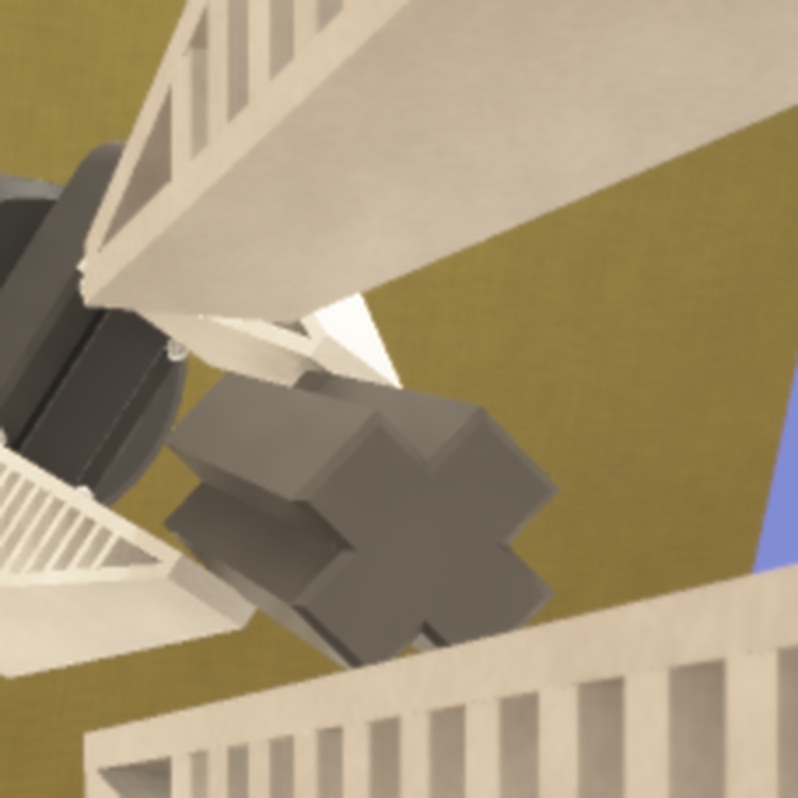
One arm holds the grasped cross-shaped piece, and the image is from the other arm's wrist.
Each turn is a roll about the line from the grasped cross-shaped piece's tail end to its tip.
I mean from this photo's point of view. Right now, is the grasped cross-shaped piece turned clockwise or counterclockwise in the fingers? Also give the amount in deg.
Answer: 10.3° clockwise

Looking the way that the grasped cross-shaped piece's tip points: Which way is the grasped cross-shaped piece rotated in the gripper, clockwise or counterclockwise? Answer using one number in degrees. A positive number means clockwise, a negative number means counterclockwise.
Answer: -10.3

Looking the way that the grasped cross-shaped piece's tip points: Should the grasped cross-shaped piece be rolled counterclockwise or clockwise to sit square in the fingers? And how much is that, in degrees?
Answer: 10.3° clockwise
